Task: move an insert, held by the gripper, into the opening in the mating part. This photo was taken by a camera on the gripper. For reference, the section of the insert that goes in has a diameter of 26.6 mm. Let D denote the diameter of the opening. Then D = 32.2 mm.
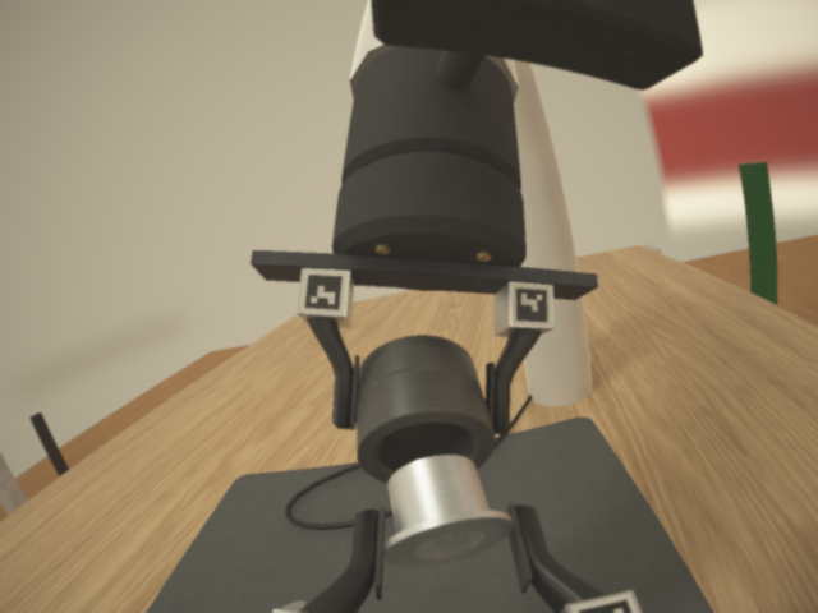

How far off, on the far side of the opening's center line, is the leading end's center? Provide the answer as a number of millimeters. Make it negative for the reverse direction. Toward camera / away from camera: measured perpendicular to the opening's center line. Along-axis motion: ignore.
-6
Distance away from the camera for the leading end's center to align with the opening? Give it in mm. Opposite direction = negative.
6
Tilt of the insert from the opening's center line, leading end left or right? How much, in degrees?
5.9° left
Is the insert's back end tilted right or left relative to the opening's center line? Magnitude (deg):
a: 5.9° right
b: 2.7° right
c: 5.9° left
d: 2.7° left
a
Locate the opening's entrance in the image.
(426, 454)
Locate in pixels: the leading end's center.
(432, 479)
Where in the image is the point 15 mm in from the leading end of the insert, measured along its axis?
(443, 523)
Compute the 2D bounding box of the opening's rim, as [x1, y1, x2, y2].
[377, 425, 475, 478]
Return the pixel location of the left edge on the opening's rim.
(378, 460)
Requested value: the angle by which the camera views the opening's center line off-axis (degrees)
57.2
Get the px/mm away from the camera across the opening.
1.6
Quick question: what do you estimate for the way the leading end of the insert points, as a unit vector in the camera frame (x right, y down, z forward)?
[-0.18, -0.59, 0.79]
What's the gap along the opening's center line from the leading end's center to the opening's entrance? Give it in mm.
13 mm
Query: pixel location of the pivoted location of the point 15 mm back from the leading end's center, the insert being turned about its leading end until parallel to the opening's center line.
(438, 524)
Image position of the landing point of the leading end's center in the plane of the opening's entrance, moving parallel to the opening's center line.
(427, 444)
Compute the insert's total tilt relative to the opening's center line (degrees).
6.1
